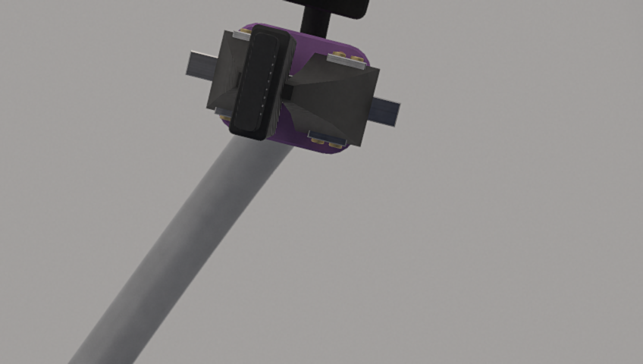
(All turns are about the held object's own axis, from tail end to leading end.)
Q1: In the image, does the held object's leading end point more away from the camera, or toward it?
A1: Toward
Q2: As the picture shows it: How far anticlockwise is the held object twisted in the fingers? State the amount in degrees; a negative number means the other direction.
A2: 0
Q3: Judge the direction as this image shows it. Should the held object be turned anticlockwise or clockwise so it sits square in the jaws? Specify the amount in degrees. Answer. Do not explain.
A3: 0°
